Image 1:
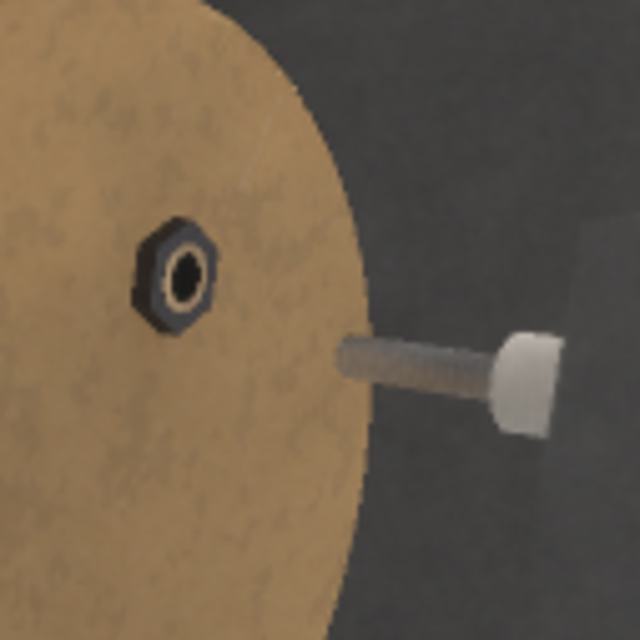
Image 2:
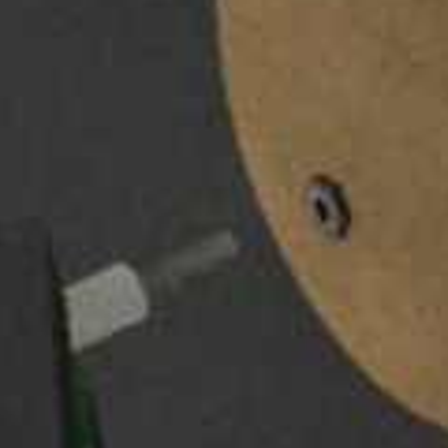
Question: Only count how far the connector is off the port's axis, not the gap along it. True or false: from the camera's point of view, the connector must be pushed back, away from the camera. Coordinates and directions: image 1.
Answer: True
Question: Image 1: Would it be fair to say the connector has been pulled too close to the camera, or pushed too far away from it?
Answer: pulled
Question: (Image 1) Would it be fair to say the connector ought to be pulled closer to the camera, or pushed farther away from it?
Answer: pushed
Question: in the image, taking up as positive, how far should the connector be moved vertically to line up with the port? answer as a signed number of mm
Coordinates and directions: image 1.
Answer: +4.6 mm
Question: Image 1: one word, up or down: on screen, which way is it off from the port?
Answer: down
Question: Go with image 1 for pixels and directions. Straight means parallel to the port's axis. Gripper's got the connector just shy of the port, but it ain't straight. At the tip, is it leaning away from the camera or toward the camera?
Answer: Away
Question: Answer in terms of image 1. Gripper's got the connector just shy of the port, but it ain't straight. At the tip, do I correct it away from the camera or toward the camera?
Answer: Toward
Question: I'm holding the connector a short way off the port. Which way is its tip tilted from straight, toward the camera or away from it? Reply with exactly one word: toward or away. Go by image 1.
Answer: away
